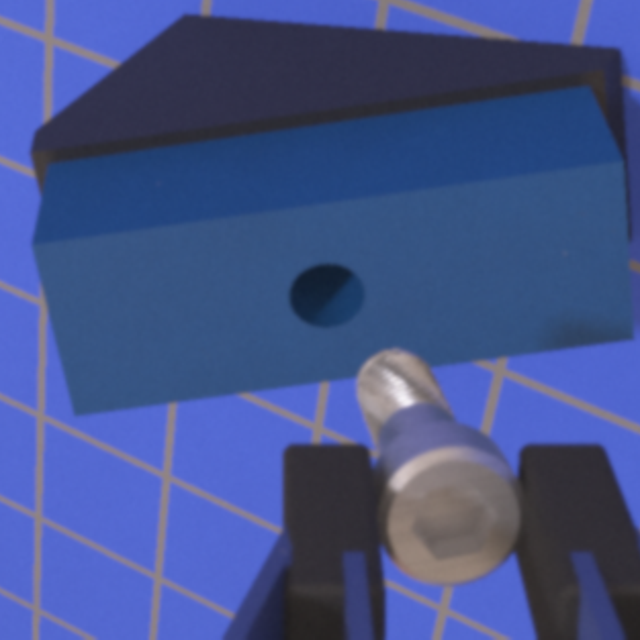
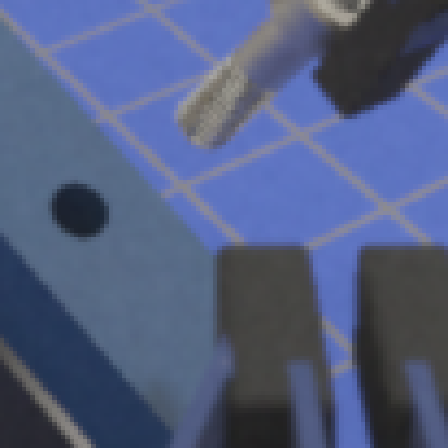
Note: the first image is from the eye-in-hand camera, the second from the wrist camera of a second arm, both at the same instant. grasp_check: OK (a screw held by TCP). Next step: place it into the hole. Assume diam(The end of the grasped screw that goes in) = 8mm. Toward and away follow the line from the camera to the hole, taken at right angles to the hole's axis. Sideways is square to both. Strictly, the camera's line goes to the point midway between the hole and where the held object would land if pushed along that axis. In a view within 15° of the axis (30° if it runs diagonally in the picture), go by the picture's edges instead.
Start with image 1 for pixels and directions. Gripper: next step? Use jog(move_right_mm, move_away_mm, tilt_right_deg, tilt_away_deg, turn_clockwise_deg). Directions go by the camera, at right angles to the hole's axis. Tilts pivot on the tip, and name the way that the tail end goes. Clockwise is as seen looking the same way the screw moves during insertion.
jog(-6.0, 5.7, -5, 14, 0)
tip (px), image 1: (394, 385)
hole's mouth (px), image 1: (326, 295)
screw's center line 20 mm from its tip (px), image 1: (430, 467)
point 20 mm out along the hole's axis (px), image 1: (336, 398)
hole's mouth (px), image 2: (79, 210)
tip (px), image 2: (199, 126)
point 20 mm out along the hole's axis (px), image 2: (124, 139)
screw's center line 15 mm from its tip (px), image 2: (264, 63)
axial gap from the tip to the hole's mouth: 26.9 mm
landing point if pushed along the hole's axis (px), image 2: (134, 223)
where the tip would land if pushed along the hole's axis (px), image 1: (373, 247)
